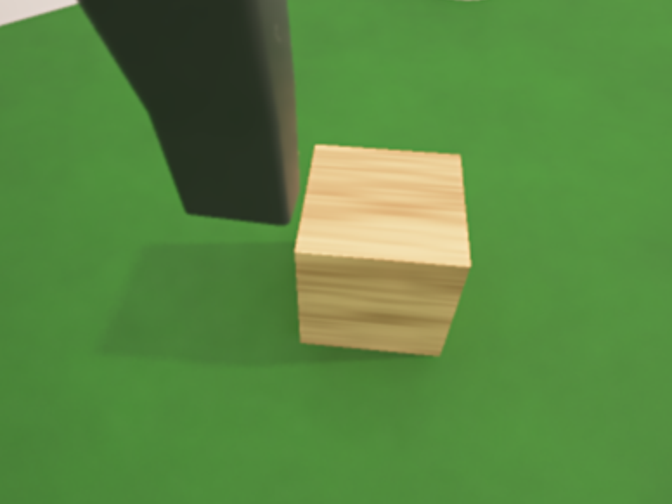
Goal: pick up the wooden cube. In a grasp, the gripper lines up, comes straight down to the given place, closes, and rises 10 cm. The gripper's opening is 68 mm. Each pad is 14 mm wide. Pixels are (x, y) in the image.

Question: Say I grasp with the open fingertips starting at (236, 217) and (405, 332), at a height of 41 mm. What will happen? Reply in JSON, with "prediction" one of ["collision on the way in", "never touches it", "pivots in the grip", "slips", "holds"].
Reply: {"prediction": "slips"}
